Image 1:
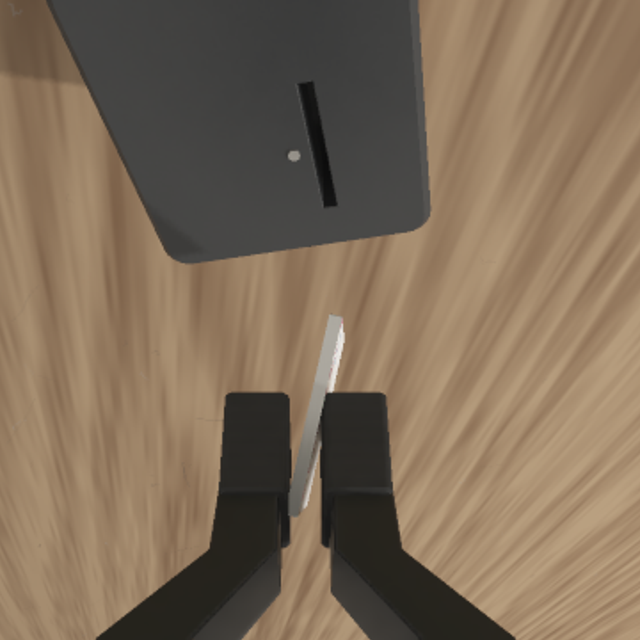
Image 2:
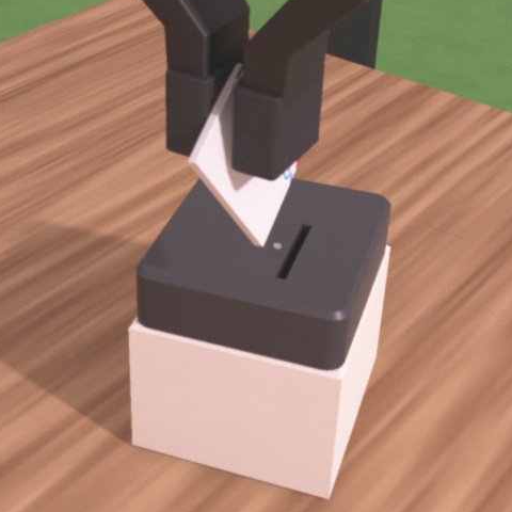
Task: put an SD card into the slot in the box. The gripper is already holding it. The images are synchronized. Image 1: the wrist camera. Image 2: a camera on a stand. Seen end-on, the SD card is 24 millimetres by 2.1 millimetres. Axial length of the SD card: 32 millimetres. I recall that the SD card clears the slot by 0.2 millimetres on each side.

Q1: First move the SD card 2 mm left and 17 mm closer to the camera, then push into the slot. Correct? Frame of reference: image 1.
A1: Not yet. Tilt the SD card's back end 14° right and 31° closer to the camera, pivoting on its leading end. Twist it 11° counterclockwise, as seen from its back end. Then make that move, and slide it straight in.
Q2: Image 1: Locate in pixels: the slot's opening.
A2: [318, 150]
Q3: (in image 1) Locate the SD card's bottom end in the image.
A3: [337, 327]
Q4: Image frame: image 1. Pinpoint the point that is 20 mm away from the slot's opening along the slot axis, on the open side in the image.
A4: [320, 233]
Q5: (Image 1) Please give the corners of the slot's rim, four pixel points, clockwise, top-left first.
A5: [297, 84], [312, 81], [337, 206], [323, 208]
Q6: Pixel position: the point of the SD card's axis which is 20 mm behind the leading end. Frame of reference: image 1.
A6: [312, 442]
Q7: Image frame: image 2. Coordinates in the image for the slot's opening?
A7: [293, 250]
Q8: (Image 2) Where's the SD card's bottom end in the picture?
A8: [279, 199]
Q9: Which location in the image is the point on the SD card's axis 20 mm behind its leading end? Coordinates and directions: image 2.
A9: [241, 146]
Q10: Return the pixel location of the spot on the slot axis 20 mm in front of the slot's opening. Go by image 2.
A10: [298, 179]
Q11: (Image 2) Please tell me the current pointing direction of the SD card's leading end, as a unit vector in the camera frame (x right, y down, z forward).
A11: [0.46, 0.53, 0.71]
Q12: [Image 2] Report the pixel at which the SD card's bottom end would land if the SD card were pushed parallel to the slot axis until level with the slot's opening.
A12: [274, 289]
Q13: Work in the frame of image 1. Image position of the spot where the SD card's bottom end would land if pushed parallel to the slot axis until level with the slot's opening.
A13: [334, 228]
